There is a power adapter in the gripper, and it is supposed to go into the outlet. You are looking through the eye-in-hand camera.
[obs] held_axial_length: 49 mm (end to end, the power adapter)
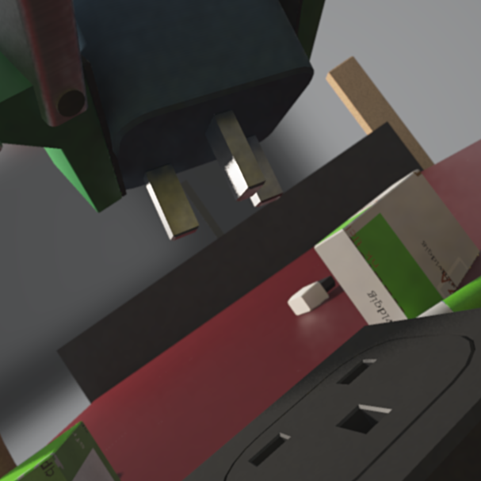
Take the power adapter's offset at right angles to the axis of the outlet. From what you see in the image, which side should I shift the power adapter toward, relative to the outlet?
The left
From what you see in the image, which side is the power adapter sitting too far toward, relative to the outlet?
The right
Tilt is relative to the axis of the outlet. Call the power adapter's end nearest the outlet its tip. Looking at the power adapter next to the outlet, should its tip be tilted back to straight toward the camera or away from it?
Its tip should be tilted back away from the camera.
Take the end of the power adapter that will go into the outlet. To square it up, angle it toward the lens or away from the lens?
Away from the lens
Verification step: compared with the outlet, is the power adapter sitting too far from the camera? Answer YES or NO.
YES
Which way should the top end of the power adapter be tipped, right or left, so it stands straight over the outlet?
It should be tipped left.
